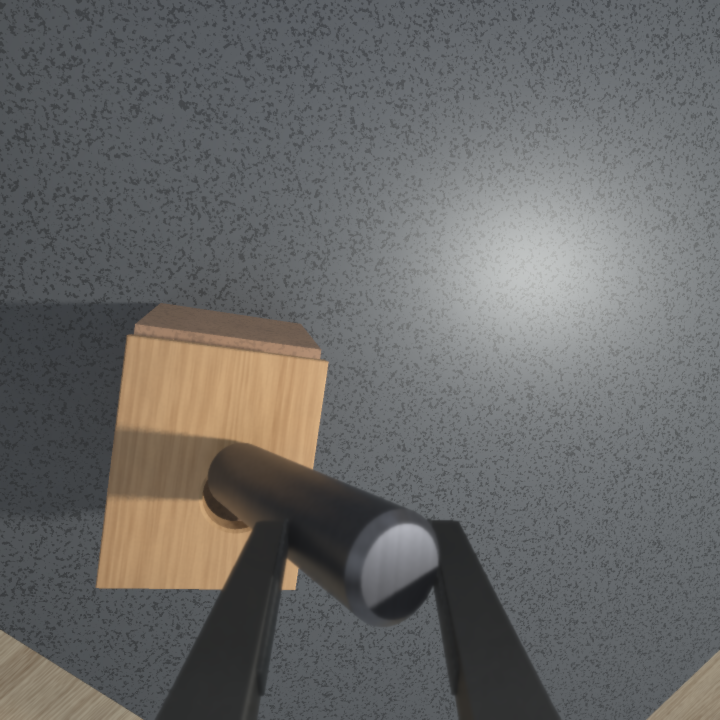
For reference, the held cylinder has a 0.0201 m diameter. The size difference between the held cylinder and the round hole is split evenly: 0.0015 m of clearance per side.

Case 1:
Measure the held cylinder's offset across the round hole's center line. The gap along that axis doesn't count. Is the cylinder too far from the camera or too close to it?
Too close to the camera, by 8.9 mm.
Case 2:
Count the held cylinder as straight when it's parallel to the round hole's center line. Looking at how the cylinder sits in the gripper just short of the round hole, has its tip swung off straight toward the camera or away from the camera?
Its tip has swung 3.9° away from the camera.
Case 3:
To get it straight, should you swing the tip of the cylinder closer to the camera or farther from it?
closer
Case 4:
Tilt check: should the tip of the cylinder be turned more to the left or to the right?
right
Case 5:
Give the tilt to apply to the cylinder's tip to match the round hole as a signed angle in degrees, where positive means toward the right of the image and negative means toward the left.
+17.0°
